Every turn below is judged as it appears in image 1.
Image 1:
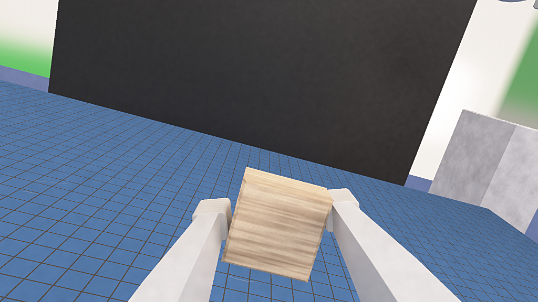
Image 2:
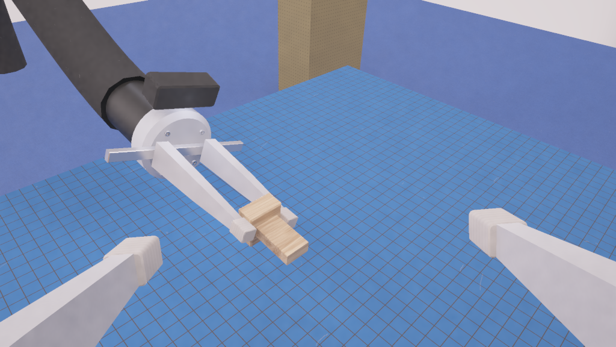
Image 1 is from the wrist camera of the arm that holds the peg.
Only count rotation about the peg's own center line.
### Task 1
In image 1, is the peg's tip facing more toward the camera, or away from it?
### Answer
away
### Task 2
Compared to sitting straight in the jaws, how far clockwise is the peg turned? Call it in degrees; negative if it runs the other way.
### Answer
+19.9
